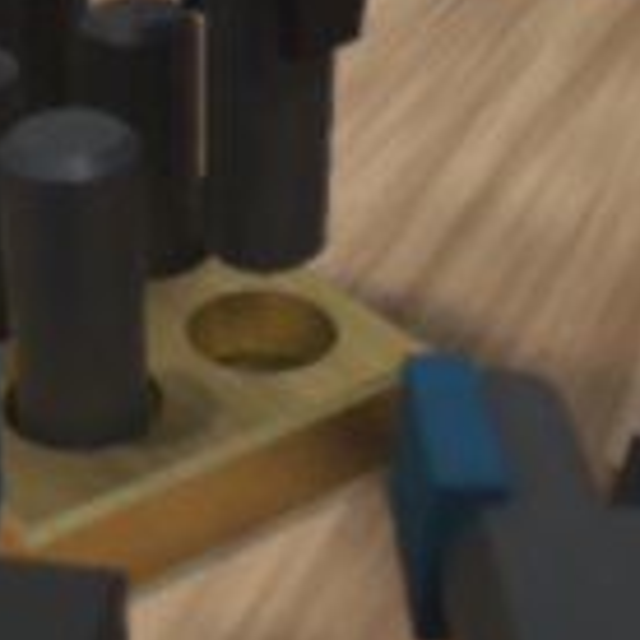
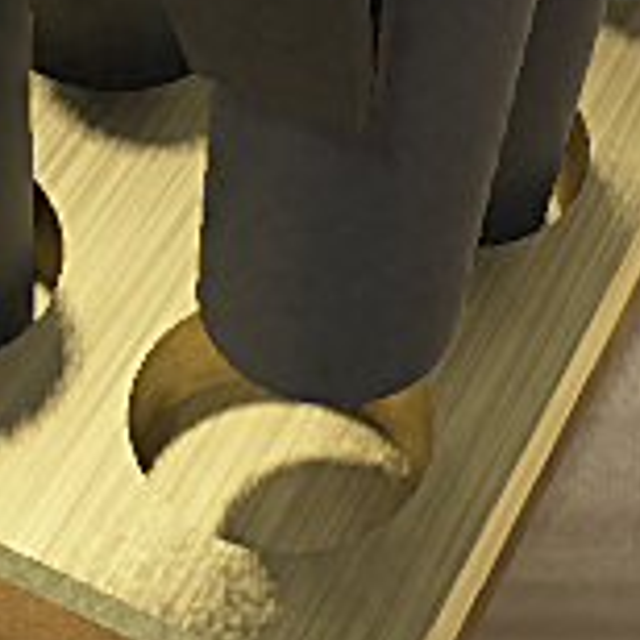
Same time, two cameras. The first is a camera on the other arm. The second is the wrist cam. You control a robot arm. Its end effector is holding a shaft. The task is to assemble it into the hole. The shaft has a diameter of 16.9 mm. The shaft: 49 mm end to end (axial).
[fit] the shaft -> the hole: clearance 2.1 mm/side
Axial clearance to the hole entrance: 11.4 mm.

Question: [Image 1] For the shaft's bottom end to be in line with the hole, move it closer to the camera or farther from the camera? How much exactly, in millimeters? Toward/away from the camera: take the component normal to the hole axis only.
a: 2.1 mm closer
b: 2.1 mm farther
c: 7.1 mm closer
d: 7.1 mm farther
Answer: a

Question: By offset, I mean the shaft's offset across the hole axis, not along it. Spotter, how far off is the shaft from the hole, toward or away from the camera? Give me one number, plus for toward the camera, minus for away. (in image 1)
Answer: -2.1 mm

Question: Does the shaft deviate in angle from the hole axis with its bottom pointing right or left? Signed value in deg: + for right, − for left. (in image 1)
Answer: 0

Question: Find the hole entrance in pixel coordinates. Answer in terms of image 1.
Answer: [261, 329]

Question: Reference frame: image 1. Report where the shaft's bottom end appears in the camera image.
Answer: [263, 250]

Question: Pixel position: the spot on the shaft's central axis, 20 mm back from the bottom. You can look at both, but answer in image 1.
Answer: [266, 115]

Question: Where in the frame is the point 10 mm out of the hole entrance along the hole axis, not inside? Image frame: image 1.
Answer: [263, 267]

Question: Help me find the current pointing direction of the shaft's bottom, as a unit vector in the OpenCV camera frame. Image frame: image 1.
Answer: [0.00, 0.79, 0.62]

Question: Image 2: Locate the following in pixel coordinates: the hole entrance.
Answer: [282, 418]

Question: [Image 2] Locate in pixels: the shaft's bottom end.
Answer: [325, 312]

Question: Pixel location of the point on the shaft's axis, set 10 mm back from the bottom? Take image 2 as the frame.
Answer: [340, 218]

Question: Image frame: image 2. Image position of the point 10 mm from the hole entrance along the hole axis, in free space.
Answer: [295, 335]

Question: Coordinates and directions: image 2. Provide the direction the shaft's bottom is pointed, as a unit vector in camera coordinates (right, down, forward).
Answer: [-0.14, 0.53, 0.84]

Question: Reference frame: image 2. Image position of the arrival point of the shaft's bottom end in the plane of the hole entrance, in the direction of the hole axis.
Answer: [309, 408]

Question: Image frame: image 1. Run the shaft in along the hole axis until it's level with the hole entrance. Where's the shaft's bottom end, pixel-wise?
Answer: [261, 321]
